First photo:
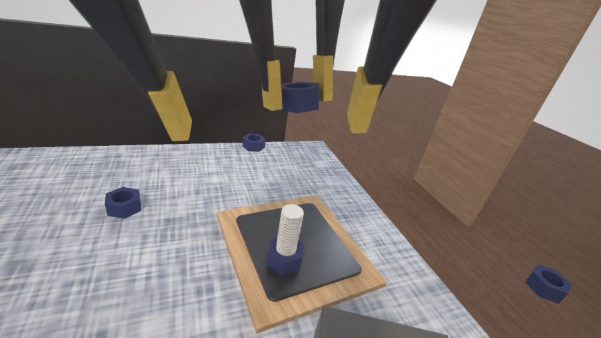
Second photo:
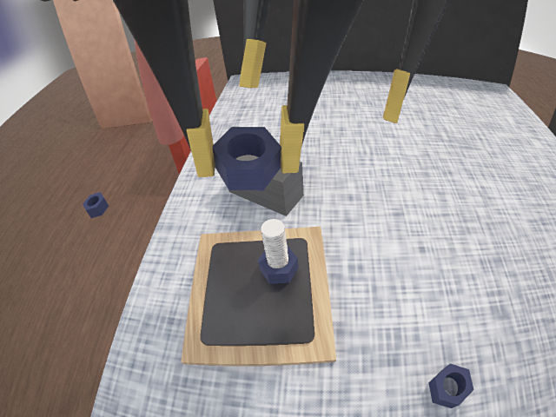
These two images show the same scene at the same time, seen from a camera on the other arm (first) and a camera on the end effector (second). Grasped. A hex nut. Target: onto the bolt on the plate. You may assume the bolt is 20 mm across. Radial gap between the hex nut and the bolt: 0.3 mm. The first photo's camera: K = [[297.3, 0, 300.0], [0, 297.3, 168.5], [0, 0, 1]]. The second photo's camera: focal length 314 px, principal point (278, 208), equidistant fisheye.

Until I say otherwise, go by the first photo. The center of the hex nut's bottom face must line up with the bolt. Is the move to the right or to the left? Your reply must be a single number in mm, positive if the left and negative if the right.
-8.6

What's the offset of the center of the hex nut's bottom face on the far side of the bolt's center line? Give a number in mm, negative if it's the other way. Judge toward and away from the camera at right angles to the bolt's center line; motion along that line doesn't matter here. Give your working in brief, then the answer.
The first photo: bottom at (299, 107), bolt at (292, 210)
The second photo: bottom at (247, 168), bolt at (272, 227)
Let g be the gap along the axis, d the offset away from the first photo's camera, and s the offset to the right in the first photo
s ≈ -8.6 mm
In the first photo it looks 81.8 mm out along the axis: 0.78 g + 0.63 d + 0.01 s = 81.8
In the second photo it looks 35.0 mm out along the axis: 0.66 g - 0.61 d + 0.44 s = 35.0
Solving: g = 83.4 mm, d = 26.7 mm
Answer: 26.7

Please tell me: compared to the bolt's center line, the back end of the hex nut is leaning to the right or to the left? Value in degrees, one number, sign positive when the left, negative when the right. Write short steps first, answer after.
Bottom at (299, 107)
10 mm back along its center line: (298, 94)
If it were straight, that would be at (300, 95)
The difference has a component of 2.4 px to the left
At about 1.27 px/mm, that's 2.4 / 1.27 = 1.9 mm
Its back end leans asin(1.9 / 10) = 11° that way, so its bottom points to the right
Answer: 11

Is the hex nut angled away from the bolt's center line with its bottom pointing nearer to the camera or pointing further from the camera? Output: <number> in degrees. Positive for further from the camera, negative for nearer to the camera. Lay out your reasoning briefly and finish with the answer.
If it were straight, the hex nut would be seen about 71° from end-on
It's seen about 76° from end-on
Its back end leans 76 - 71 = 5° further from the camera, so its bottom points nearer to the camera
Answer: -5
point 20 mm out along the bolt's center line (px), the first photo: (296, 192)
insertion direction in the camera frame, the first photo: [-0.15, 0.85, 0.51]
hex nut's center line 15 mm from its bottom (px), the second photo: (246, 149)
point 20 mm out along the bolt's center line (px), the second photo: (269, 210)
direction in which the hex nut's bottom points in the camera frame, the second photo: [-0.03, 0.57, 0.82]
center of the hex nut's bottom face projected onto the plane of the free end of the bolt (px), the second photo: (265, 255)
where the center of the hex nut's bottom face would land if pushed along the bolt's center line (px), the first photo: (286, 191)

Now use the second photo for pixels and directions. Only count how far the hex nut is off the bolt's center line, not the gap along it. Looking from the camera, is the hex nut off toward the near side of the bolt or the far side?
Near side

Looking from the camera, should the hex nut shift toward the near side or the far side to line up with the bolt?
Far side
